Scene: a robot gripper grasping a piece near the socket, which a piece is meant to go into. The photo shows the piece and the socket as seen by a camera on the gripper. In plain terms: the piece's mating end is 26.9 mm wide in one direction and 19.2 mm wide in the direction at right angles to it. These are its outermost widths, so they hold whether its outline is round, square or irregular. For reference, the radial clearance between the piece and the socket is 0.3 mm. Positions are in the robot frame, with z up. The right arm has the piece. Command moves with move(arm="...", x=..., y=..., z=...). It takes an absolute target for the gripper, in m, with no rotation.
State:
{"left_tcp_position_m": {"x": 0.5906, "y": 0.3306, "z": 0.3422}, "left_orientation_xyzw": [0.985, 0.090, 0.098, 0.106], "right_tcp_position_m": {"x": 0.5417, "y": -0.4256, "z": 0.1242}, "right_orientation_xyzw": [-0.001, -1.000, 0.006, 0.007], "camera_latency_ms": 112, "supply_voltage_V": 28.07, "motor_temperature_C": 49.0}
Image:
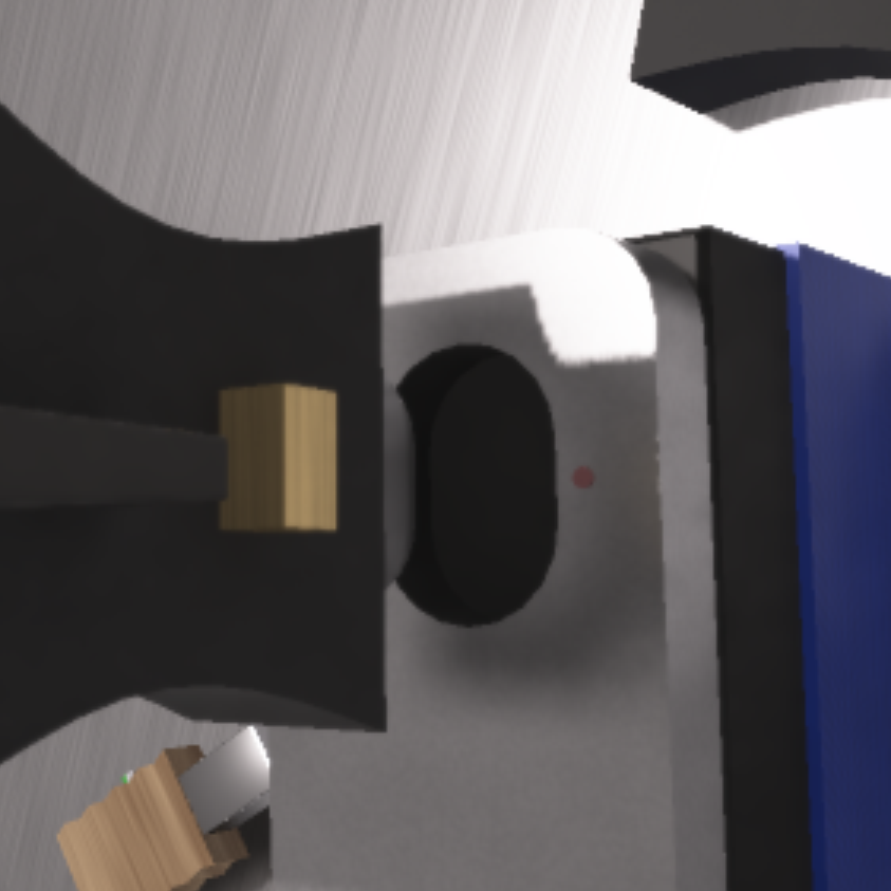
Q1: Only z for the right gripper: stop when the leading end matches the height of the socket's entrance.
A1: move(arm="right", x=0.5417, y=-0.4256, z=0.1143)
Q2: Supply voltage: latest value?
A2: 28.07 V
